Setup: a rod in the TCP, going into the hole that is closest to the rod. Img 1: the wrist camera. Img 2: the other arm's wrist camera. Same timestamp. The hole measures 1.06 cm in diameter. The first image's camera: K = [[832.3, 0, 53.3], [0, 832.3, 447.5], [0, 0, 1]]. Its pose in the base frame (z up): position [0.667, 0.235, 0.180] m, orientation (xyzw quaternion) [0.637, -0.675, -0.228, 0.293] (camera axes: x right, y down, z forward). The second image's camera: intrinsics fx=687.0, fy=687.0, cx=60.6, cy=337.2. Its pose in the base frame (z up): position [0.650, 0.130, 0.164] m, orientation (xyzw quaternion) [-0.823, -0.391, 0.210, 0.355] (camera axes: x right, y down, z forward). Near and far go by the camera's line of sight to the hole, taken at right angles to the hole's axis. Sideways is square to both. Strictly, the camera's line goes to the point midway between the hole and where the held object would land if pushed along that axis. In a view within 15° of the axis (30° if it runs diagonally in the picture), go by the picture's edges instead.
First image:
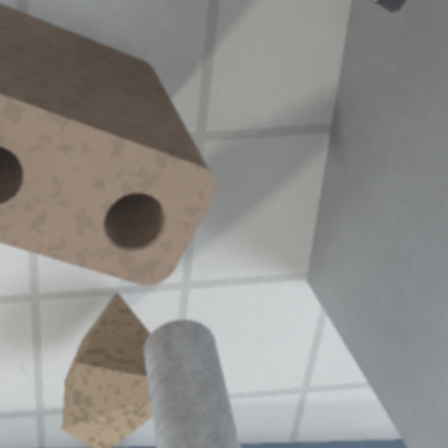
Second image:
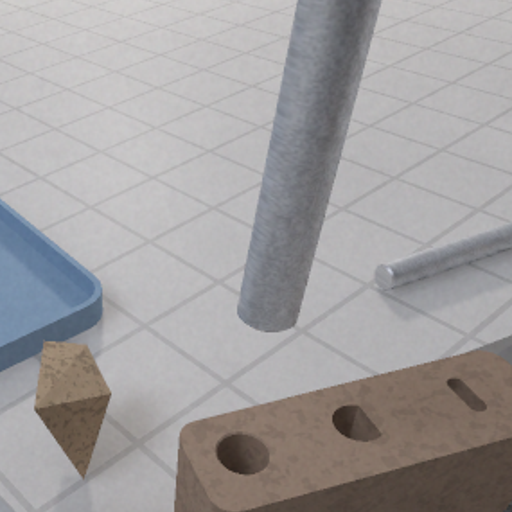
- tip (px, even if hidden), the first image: (179, 345)
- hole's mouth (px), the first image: (134, 222)
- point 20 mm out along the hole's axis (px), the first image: (157, 284)
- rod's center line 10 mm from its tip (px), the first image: (187, 391)
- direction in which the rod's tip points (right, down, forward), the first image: [0.00, -0.69, 0.72]
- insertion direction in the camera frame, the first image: [-0.11, -0.68, 0.72]
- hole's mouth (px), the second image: (243, 452)
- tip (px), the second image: (266, 317)
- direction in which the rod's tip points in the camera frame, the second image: [-0.01, 0.80, 0.61]
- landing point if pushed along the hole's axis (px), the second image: (243, 452)
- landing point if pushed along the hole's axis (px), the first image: (134, 222)

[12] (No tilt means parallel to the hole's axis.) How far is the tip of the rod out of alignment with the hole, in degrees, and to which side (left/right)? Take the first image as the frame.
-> 5.7 degrees, right

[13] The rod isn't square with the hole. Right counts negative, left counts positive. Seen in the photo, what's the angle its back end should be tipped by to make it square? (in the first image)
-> -5.7°
